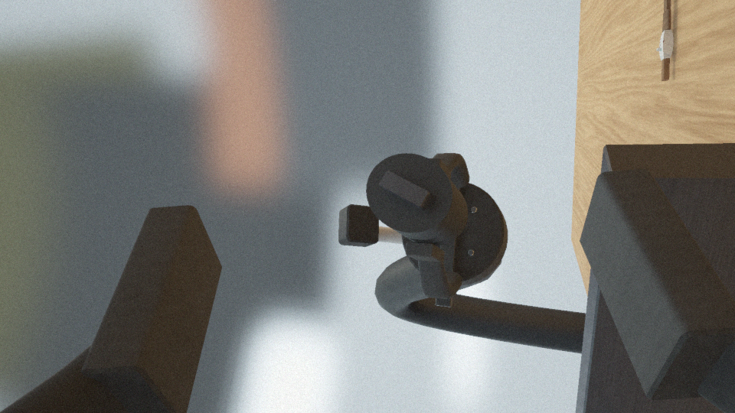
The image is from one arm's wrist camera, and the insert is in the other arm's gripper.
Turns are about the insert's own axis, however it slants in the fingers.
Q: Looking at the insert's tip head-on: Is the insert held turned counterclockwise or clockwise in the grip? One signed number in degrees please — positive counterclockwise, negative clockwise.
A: -26

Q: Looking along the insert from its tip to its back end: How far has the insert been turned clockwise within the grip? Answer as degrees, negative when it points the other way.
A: 26

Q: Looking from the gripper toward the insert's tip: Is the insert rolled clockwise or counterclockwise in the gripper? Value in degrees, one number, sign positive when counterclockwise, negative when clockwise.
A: 26
